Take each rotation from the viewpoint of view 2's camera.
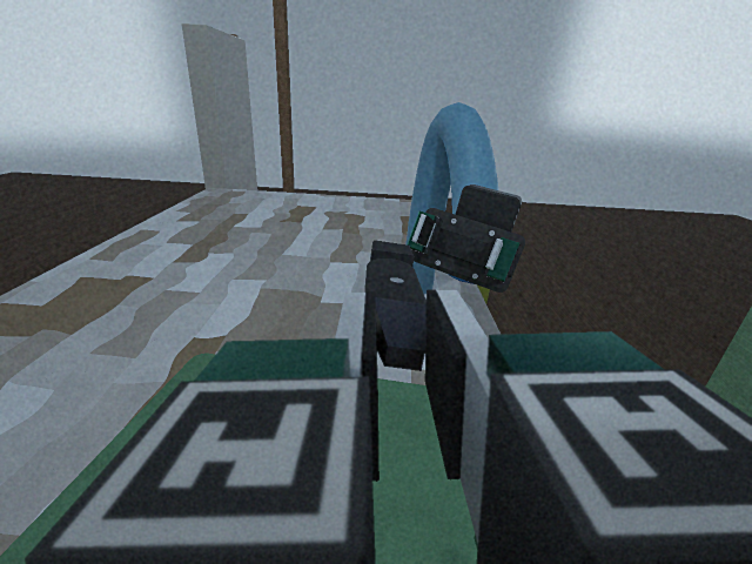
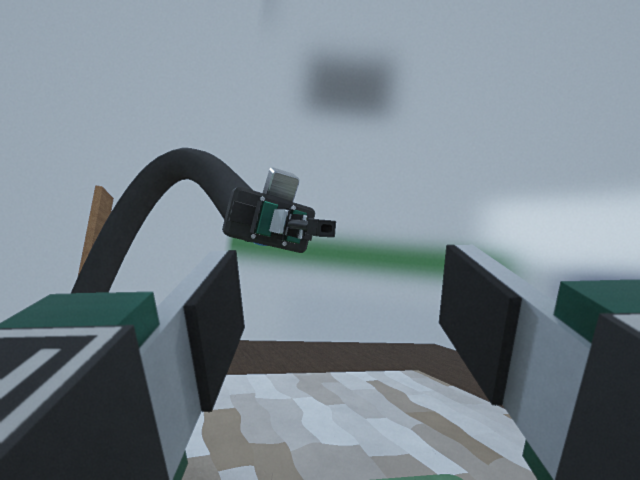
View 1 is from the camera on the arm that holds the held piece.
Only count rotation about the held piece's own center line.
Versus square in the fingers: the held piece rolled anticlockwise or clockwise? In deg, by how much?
10° anticlockwise

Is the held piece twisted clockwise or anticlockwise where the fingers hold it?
anticlockwise
